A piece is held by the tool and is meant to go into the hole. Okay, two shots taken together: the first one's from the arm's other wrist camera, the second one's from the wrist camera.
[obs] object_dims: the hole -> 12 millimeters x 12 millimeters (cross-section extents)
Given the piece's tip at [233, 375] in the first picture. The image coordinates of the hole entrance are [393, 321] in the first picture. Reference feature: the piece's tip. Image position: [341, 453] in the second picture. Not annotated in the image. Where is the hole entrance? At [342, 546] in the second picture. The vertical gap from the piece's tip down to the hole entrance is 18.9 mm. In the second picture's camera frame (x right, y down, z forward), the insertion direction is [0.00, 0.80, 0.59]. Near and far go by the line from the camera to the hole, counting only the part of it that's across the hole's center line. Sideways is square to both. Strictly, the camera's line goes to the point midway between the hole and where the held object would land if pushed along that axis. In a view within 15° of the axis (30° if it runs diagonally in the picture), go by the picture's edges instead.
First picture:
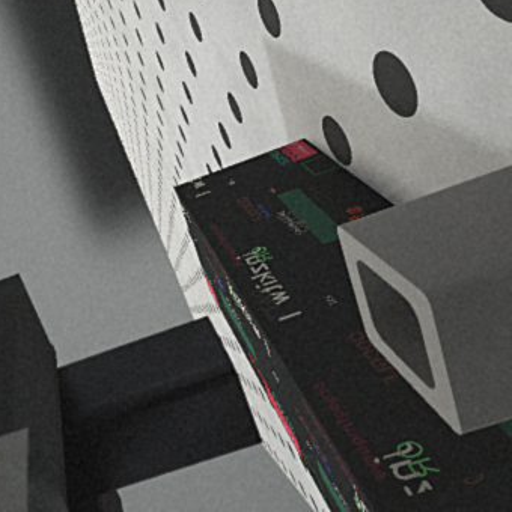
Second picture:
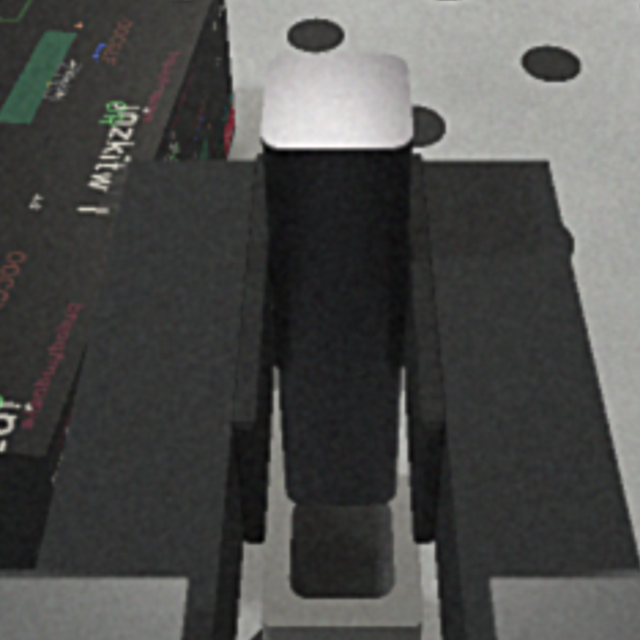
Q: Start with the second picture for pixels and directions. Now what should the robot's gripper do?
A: It's lined up and straight, so guide it straight in.
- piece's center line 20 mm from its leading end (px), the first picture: [74, 429]
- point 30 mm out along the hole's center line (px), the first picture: [143, 404]
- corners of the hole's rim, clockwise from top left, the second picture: [292, 497], [391, 497], [395, 598], [288, 599]
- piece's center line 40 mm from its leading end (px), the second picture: [338, 175]
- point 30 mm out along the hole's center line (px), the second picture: [341, 388]
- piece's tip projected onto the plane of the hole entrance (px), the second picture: [341, 547]
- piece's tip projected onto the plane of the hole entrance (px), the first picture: [394, 322]
